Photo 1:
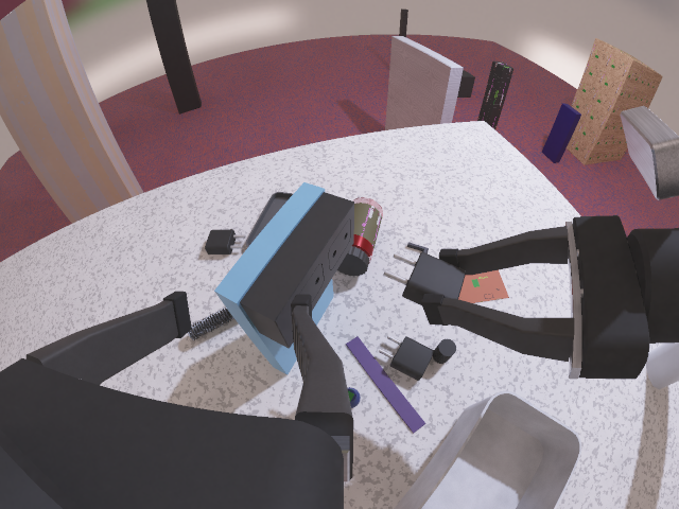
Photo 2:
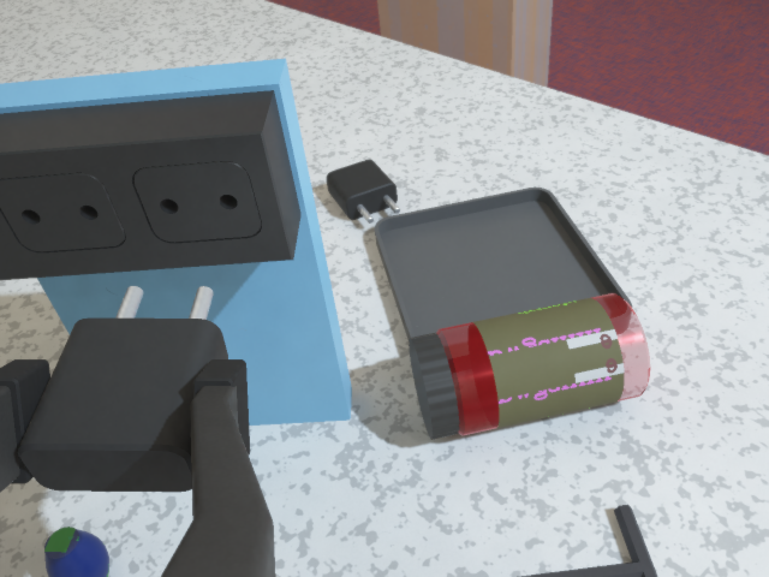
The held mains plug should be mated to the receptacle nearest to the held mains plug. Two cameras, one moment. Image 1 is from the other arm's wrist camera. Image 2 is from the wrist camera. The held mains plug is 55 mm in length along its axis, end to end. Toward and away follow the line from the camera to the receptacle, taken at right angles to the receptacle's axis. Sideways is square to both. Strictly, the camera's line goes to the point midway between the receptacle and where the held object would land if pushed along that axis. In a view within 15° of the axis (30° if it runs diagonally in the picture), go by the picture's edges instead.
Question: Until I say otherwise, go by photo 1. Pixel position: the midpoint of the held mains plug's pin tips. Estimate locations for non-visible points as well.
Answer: (389, 263)
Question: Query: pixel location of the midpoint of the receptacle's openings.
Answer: (340, 244)
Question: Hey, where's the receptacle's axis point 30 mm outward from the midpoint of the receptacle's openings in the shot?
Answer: (376, 258)
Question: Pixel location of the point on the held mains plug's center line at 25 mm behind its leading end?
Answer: (420, 277)
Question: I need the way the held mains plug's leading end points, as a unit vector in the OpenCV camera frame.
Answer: [-0.89, -0.40, 0.22]
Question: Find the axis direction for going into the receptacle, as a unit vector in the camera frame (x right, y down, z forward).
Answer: [-0.90, -0.36, 0.26]
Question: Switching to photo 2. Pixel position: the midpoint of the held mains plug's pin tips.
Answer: (170, 290)
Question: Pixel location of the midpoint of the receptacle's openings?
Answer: (198, 204)
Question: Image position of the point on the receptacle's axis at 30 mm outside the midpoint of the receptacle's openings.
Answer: (176, 265)
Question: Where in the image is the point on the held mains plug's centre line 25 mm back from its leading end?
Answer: (146, 362)
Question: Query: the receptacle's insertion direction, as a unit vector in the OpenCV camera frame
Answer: [0.00, -0.67, 0.75]
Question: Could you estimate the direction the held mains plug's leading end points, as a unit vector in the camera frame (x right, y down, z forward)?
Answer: [0.01, -0.70, 0.71]
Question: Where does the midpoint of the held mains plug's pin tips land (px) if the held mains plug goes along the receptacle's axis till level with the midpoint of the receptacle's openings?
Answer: (201, 205)
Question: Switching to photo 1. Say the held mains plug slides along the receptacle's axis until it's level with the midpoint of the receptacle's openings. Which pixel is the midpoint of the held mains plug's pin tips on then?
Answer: (340, 244)
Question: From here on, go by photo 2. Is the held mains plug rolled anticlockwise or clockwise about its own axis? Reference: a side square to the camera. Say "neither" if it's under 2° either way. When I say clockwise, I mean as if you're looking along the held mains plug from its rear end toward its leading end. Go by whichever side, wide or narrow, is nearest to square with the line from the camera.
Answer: Anticlockwise
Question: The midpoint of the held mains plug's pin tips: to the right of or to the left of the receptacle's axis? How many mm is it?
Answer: 0.9 mm right
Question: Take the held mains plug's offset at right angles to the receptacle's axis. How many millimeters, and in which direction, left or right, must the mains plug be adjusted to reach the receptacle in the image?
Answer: 0.9 mm, left
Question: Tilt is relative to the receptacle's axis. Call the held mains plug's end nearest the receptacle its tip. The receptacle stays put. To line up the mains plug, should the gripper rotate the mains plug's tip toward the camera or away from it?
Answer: Rotate the tip 3° away from the camera.
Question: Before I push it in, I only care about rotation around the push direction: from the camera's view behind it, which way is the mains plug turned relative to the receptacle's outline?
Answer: Clockwise
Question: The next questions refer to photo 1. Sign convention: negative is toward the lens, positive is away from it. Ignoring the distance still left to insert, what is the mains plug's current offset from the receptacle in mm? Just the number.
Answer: 0.8
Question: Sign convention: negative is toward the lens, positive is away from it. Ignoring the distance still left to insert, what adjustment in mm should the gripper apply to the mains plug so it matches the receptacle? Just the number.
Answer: -0.8
